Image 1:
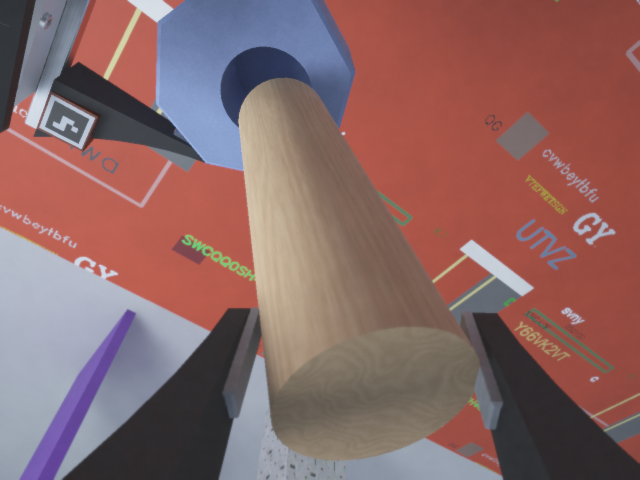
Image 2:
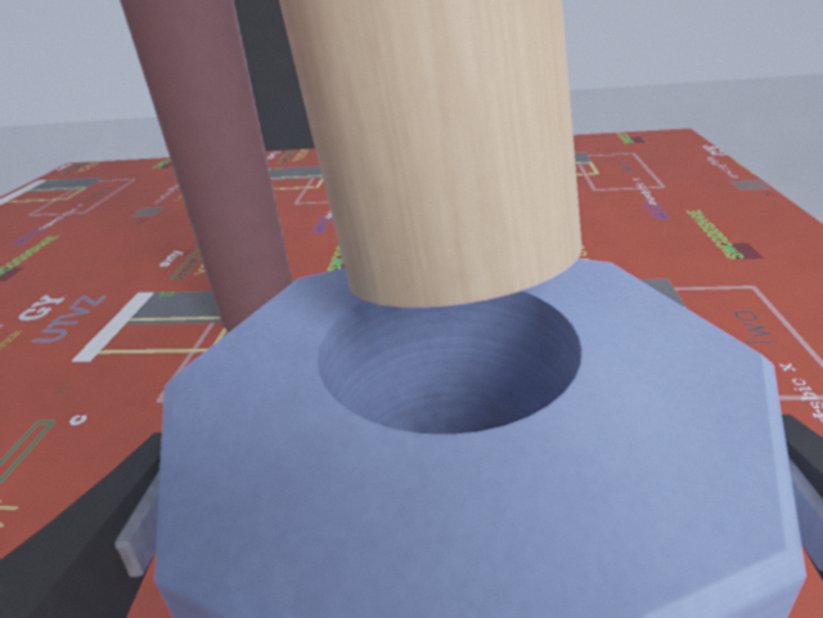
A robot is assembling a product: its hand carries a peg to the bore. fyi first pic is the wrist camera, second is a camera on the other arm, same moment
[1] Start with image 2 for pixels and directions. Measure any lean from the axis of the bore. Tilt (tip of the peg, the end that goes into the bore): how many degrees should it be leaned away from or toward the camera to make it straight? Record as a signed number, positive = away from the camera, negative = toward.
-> 8°

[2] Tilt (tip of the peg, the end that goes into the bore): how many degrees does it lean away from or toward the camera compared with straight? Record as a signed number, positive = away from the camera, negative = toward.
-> -8°

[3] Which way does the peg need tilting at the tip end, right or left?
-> Left

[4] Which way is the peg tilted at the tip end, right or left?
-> Right

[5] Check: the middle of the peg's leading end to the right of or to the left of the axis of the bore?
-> right

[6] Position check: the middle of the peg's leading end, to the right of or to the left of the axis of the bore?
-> right

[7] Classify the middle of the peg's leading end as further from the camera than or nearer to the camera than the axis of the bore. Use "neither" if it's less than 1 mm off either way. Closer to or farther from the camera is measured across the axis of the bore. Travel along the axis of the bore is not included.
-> further

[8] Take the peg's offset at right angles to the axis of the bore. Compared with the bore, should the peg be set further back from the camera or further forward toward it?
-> Further forward
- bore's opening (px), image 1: (266, 95)
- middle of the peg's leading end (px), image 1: (283, 122)
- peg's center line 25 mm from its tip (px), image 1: (293, 152)
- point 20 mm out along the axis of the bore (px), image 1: (260, 116)
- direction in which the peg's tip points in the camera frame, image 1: [-0.19, -0.57, 0.80]
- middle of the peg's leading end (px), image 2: (461, 259)
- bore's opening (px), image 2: (446, 341)
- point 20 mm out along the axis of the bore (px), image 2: (438, 188)
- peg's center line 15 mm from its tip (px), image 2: (442, 145)
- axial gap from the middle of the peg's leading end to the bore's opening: 7 mm
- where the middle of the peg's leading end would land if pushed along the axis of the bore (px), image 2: (462, 304)
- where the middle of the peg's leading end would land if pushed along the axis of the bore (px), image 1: (284, 115)

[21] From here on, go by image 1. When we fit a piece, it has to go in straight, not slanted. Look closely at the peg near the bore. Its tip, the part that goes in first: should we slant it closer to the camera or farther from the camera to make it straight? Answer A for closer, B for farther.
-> A
